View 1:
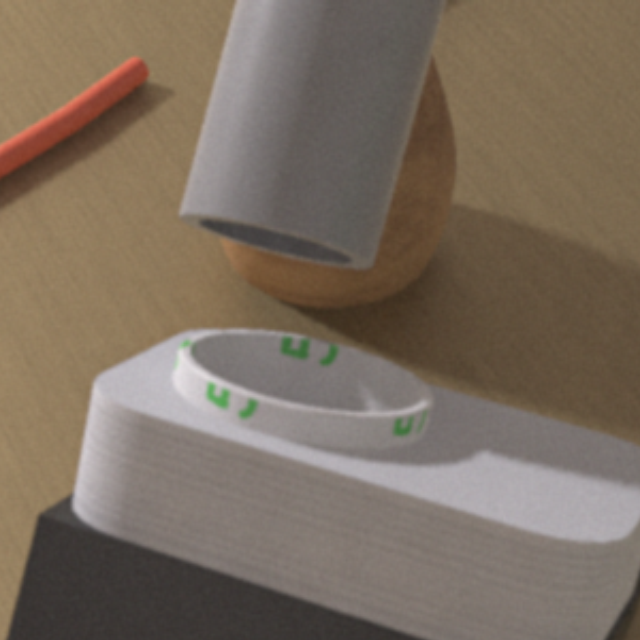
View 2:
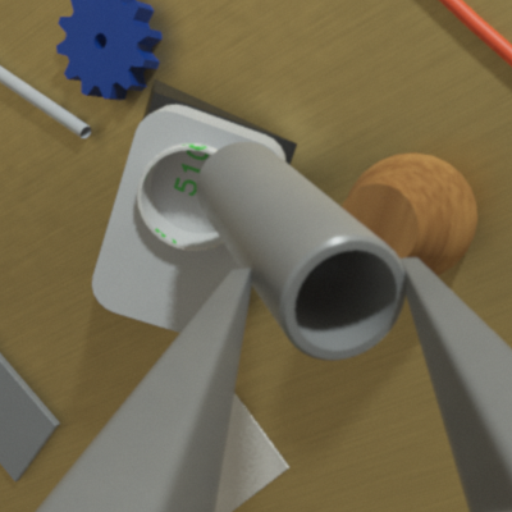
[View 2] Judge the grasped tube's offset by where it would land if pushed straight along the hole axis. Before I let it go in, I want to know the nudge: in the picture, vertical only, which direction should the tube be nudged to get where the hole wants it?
Down
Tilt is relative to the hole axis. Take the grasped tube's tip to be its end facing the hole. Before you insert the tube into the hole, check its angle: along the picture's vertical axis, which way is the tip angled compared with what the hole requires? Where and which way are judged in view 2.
Up
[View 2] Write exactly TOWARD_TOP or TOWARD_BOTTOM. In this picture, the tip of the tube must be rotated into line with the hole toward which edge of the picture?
TOWARD_BOTTOM
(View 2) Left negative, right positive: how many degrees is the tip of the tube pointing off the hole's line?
-19°
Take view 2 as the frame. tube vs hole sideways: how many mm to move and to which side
19.9 mm, left
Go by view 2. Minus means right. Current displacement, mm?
-19.9 mm
